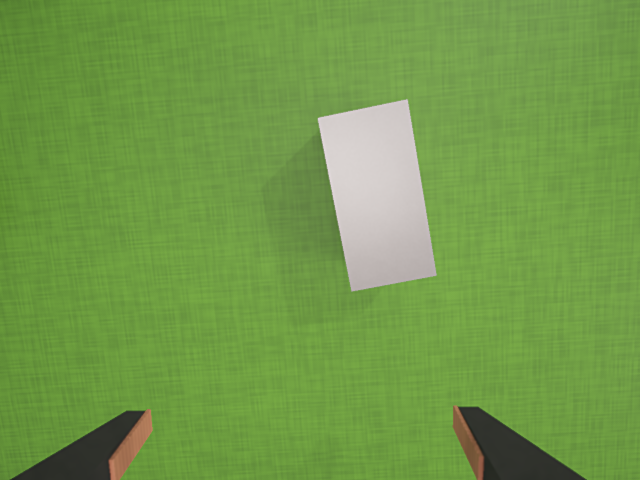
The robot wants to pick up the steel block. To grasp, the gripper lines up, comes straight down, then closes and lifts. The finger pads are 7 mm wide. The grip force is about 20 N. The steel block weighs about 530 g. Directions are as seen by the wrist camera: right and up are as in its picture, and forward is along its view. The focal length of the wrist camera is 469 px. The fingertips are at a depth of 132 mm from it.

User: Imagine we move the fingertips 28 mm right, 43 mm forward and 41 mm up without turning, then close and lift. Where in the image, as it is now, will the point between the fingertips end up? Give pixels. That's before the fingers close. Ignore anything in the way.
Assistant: (381, 263)

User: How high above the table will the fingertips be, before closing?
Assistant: 20 mm

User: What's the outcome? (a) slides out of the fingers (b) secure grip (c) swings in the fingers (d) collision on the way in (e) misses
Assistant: b

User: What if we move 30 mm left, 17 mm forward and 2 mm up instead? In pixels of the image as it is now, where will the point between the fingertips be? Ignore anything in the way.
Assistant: (210, 392)

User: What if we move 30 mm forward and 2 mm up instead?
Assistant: (304, 380)
